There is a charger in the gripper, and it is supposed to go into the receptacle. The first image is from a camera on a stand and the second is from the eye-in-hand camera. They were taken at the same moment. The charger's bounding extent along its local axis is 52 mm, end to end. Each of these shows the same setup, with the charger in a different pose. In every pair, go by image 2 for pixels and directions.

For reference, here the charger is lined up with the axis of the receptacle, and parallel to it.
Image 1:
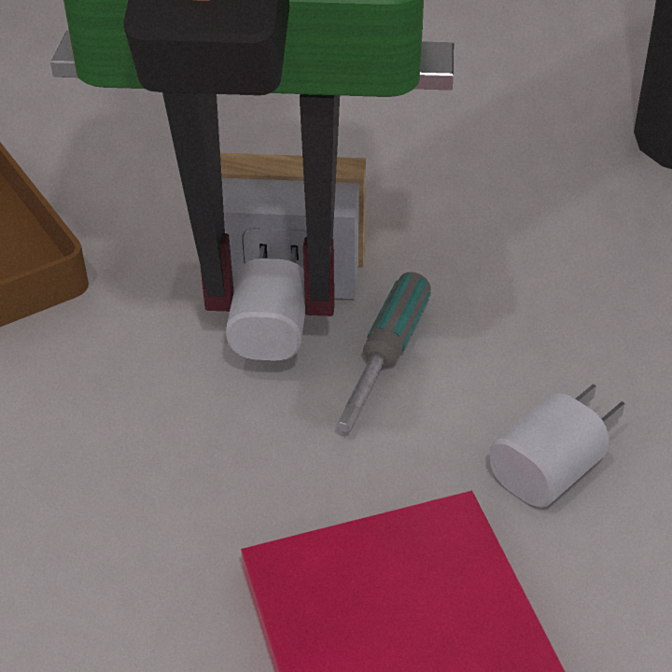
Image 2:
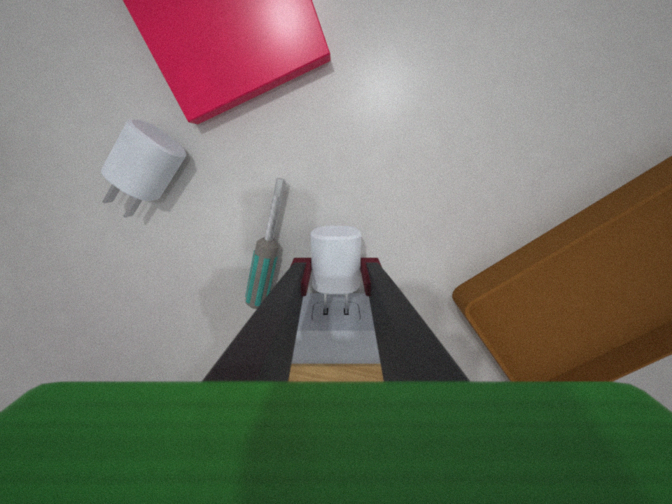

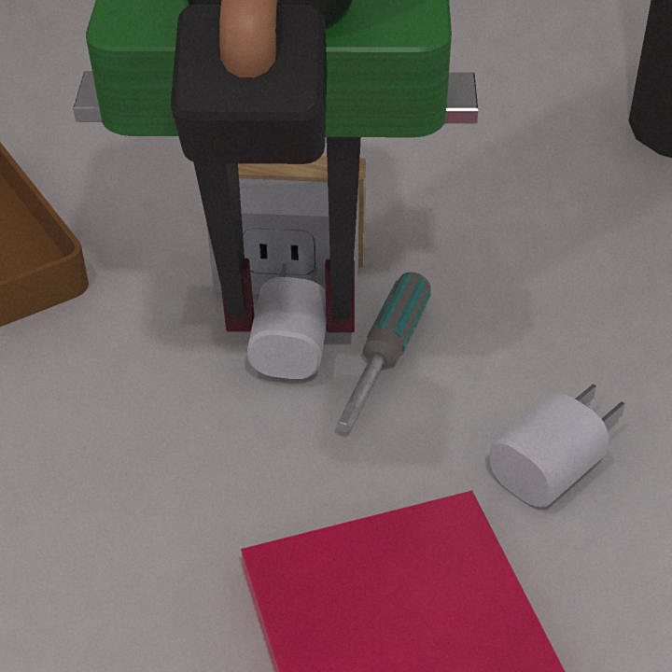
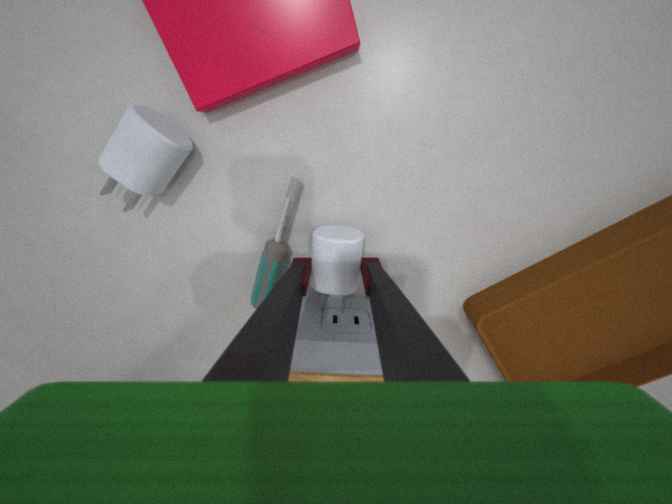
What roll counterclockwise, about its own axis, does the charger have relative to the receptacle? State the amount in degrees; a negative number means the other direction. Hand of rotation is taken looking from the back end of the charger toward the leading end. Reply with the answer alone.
-5

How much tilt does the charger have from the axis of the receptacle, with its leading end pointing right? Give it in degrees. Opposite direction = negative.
-1

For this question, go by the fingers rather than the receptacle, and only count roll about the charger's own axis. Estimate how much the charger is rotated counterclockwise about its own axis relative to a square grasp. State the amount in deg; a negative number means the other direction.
-5

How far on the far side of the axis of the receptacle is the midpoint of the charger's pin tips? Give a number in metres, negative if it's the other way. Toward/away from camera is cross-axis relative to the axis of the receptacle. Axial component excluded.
0.0085

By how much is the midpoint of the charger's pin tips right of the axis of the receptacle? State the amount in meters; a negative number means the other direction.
-0.0087
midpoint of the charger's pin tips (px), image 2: (332, 309)
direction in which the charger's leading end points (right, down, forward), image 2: [-0.07, 0.91, 0.42]
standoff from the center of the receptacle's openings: 0.0006 m

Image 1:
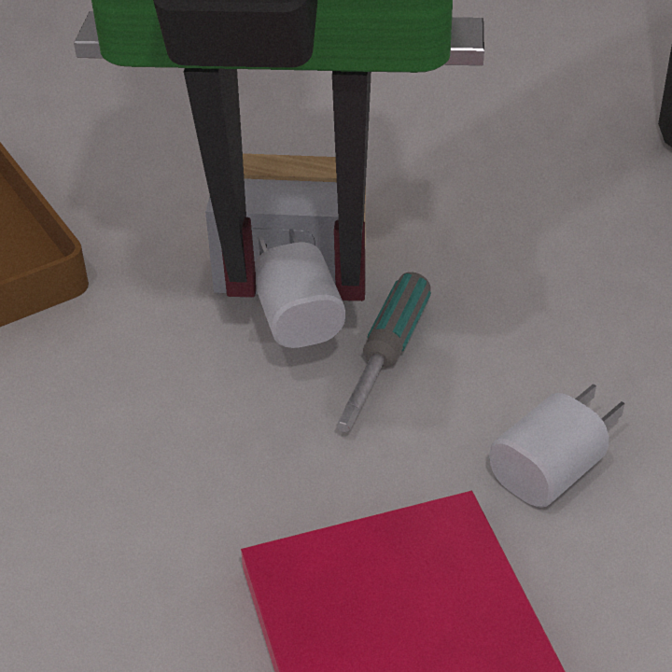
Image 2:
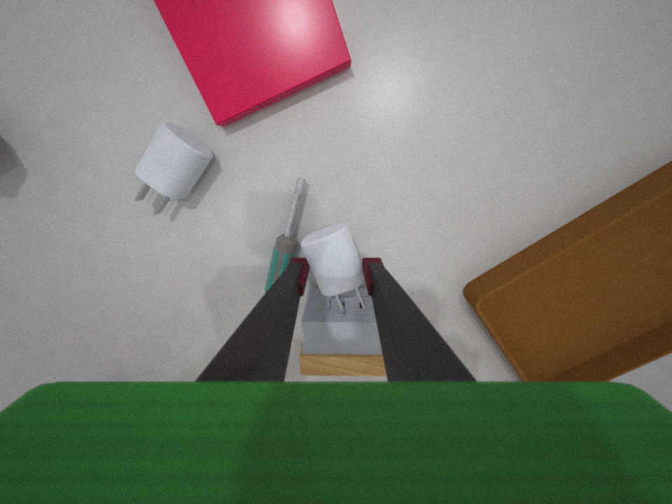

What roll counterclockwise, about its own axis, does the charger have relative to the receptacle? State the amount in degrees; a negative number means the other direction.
1

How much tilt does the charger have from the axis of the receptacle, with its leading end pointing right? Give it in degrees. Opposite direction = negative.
21

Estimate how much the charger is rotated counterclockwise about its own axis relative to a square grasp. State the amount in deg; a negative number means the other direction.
0

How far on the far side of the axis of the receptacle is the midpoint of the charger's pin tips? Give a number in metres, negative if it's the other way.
-0.0092

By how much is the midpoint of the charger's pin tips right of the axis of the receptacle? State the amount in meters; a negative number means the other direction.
0.0012
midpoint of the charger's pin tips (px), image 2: (354, 309)
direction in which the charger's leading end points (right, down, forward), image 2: [0.35, 0.89, 0.30]
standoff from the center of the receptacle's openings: 0.0028 m

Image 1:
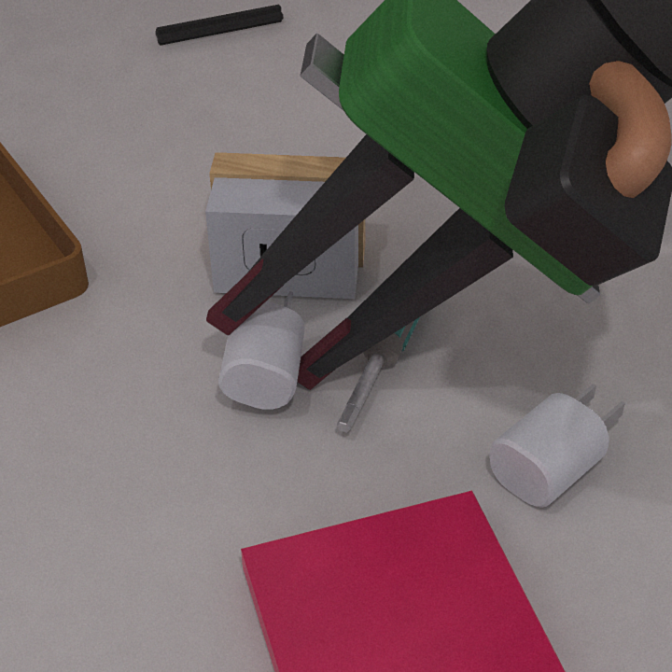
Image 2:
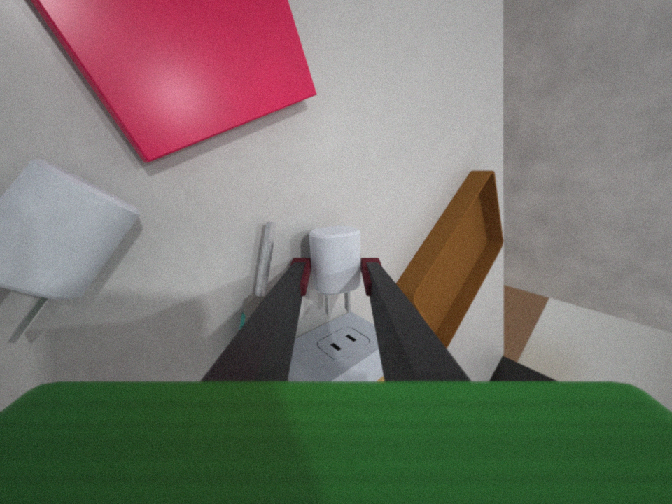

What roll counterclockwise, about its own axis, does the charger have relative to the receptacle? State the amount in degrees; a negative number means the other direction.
-22

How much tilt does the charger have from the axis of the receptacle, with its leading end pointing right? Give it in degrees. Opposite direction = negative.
1

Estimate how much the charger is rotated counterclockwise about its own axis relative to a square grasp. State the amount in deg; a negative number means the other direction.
18

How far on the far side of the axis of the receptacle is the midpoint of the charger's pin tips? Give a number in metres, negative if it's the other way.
0.0037

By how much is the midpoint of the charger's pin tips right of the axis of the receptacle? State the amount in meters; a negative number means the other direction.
-0.0031
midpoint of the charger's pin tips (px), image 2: (338, 312)
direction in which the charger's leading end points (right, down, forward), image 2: [0.04, 0.96, 0.29]
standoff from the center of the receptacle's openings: 0.0188 m
